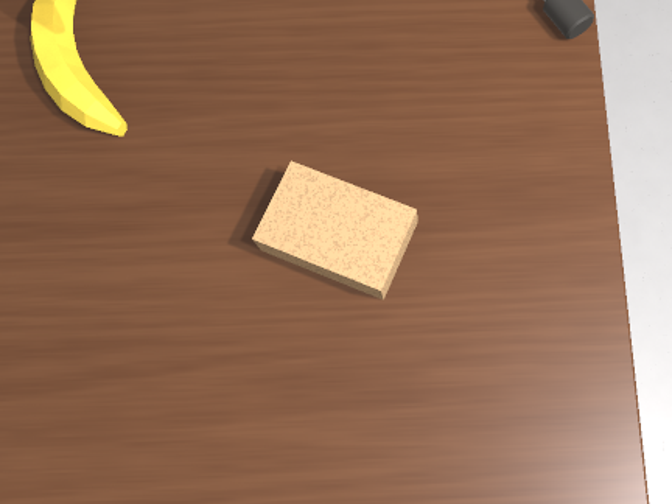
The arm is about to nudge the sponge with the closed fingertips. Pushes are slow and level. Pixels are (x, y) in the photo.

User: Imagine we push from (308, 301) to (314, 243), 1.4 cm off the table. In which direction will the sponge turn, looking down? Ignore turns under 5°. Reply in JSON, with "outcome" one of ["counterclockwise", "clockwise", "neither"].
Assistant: {"outcome": "clockwise"}
